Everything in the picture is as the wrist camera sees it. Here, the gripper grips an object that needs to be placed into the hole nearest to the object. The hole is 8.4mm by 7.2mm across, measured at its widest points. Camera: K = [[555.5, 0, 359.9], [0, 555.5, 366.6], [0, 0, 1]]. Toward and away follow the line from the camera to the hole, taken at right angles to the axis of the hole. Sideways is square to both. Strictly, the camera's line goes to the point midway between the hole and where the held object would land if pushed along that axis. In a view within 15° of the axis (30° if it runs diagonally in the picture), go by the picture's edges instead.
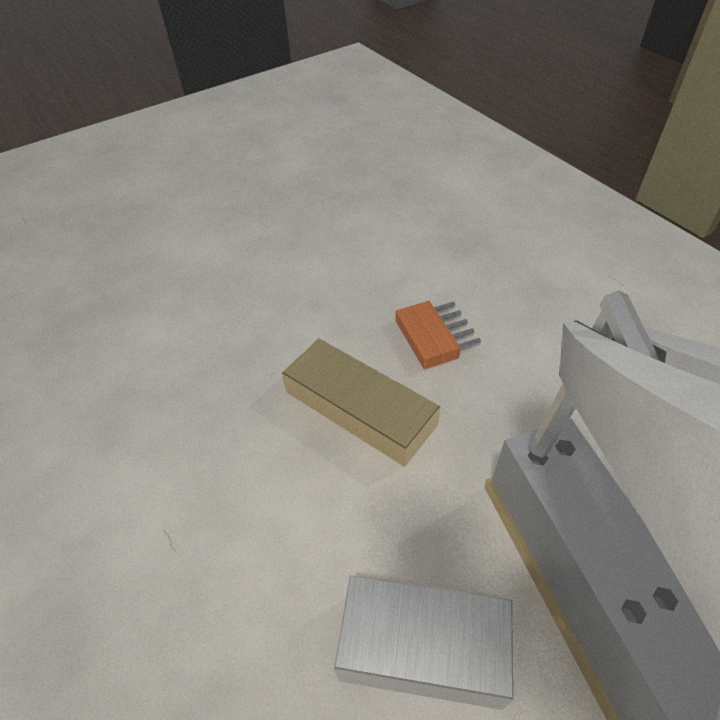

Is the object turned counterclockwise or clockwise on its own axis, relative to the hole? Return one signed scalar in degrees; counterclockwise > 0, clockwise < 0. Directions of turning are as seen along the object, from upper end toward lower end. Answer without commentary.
-14

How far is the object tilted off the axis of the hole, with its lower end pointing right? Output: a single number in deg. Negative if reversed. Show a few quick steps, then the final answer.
Lower end at (539, 449)
50 mm back along its center line: (580, 376)
If it were straight, that would be at (571, 370)
The difference has a component of 10.4 px right
At about 3.27 px/mm, that's 10.4 / 3.27 = 3.2 mm
Its upper end leans asin(3.2 / 50) = 4° that way, so its lower end points left
Answer: -4

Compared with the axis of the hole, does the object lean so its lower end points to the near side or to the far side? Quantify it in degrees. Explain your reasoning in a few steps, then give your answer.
Lower end at (539, 449)
50 mm back along its center line: (580, 376)
If it were straight, that would be at (571, 370)
The difference has a component of 2.4 px to the near side
At about 2.3 px/mm, that's 2.4 / 2.3 = 1.0 mm
Its upper end leans asin(1.0 / 50) = 1° that way, so its lower end points to the far side
Answer: 1° to the far side

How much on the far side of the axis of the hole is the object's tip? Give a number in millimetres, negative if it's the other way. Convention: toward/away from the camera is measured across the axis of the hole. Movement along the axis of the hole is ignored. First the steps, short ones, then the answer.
Lower end at (539, 449), hole at (538, 456)
Gap along the axis ≈ 5.1 mm
Pushed straight in, it lands at (536, 455)
Its miss has a component of 0.2 px to the far side
Scale that way ≈ 2.08 px/mm
Offset = 0.2 / 2.08 = 0.1 mm
Answer: 0.1
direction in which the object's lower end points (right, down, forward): [-0.01, 0.59, 0.81]
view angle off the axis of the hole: 33°
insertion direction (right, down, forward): [0.04, 0.63, 0.78]
